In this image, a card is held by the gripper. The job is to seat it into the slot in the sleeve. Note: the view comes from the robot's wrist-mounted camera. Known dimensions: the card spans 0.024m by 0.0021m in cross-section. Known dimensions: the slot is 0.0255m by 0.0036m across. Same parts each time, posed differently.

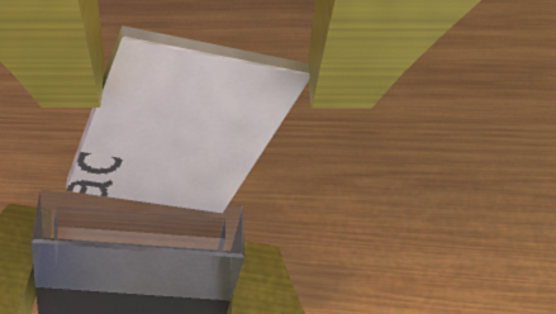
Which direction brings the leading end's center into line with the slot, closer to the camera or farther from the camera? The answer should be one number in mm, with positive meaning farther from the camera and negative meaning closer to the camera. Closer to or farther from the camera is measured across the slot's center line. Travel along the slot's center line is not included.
-3

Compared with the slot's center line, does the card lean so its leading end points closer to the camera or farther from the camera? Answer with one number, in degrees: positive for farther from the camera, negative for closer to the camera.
-1

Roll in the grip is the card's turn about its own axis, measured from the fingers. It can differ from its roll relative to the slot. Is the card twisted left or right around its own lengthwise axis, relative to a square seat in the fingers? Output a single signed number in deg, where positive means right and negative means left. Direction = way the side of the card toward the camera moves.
4

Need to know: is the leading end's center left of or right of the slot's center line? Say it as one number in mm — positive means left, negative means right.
0

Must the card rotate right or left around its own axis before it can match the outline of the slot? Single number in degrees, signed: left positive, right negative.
4

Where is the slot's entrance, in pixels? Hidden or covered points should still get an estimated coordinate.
(140, 221)

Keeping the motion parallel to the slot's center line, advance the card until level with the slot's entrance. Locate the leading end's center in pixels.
(144, 207)

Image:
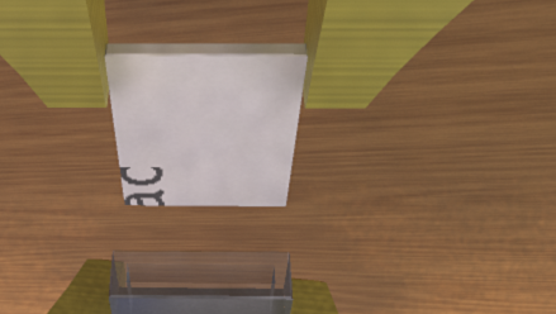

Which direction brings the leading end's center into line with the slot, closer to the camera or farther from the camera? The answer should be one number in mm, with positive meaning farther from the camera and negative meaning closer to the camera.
0

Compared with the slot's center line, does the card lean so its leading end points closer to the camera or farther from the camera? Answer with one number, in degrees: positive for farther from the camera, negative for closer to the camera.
0

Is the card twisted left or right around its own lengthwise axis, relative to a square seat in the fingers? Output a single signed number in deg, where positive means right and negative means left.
0

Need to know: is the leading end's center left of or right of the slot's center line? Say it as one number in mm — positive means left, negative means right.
-1

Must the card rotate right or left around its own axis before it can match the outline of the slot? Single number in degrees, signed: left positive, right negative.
0

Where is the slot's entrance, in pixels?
(200, 273)

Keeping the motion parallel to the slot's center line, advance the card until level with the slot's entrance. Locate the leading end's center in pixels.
(204, 274)

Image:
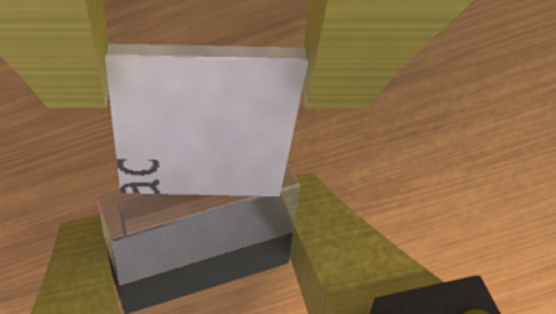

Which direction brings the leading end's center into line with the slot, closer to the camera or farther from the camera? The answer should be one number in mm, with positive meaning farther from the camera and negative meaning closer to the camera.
4

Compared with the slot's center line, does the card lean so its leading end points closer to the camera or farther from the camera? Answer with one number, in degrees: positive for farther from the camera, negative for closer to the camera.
5

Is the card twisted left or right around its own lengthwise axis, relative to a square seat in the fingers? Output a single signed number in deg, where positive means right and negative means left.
0

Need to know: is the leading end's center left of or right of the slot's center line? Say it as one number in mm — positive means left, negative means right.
0

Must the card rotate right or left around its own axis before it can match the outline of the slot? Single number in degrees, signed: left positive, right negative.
-20

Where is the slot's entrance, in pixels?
(198, 189)

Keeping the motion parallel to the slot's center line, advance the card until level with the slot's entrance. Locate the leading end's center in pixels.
(200, 207)

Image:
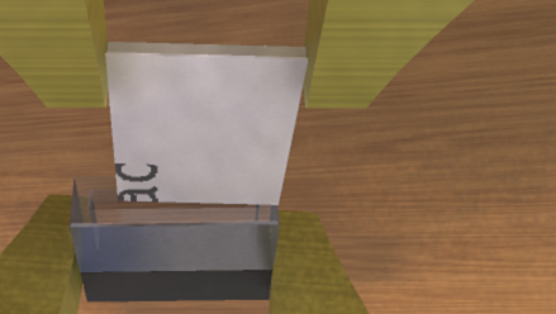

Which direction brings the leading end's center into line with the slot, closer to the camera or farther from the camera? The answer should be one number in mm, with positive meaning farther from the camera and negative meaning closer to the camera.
0

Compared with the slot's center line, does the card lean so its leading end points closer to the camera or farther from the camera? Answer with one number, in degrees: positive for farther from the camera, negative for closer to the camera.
1

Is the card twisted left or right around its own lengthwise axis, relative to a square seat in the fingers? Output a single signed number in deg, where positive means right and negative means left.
0

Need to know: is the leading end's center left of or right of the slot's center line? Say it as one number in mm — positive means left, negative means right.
-4

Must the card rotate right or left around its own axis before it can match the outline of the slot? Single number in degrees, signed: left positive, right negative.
-1

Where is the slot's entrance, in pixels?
(174, 198)

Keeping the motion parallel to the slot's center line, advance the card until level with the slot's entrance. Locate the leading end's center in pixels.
(198, 199)

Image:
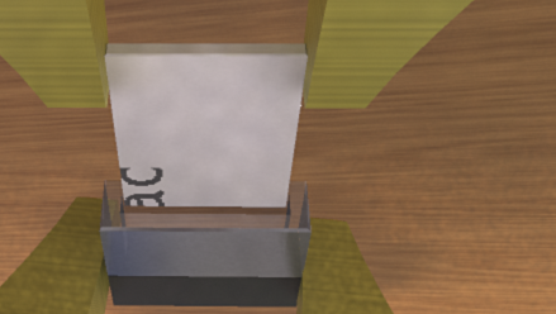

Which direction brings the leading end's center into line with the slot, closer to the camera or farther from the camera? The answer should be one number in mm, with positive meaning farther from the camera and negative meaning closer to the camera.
0

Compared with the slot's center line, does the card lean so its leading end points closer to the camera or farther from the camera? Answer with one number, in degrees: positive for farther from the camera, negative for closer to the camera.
0

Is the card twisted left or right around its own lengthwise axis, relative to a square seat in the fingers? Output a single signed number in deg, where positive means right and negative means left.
0

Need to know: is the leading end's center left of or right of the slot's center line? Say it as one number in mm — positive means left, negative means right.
0

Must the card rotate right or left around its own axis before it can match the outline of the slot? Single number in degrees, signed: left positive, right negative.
0

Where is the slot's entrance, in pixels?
(205, 203)

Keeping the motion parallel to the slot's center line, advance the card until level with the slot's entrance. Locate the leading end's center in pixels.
(205, 203)

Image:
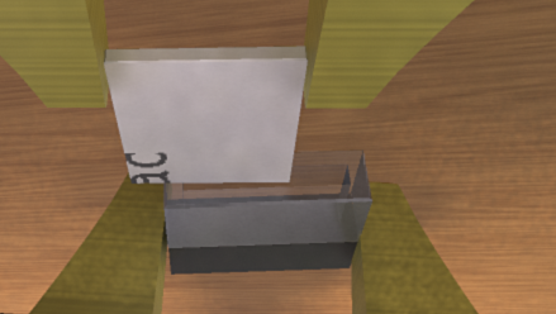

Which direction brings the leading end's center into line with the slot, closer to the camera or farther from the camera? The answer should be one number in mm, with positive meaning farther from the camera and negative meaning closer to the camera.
1

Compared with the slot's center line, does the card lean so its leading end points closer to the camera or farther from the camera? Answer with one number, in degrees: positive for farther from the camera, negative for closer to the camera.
4

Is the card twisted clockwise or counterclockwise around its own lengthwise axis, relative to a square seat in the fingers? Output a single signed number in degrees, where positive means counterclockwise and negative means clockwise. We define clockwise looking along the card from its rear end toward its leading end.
0

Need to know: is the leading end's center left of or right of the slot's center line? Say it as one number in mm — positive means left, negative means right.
8

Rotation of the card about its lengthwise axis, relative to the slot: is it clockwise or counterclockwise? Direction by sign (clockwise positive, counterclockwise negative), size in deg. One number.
2

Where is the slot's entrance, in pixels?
(265, 177)

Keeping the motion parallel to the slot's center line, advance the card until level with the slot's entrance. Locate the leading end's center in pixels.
(210, 178)

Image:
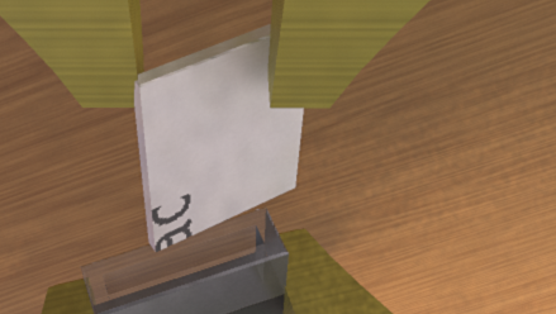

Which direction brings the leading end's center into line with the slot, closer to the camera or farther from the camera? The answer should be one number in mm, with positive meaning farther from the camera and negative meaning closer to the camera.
-2

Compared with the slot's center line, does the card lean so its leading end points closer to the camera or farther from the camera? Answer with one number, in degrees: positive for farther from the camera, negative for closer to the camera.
-6

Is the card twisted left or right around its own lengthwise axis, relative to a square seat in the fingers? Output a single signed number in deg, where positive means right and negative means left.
30

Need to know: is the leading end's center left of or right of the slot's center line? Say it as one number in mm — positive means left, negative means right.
-7

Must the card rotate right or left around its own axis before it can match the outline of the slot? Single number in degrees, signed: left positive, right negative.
11

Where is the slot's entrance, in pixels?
(183, 259)

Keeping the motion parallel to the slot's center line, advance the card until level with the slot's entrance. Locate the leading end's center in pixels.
(225, 245)
